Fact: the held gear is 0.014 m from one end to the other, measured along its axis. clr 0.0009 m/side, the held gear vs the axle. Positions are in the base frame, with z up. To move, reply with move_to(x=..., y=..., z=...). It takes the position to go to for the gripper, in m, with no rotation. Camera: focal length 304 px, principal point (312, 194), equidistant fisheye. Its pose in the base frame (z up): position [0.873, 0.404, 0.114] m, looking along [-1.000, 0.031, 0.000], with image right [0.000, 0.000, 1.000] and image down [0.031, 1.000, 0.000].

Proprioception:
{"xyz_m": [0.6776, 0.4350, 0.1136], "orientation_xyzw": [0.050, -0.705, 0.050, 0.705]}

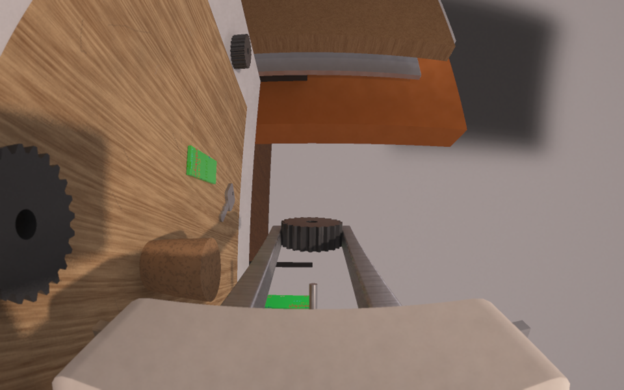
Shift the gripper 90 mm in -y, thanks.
move_to(x=0.6776, y=0.3450, z=0.1136)
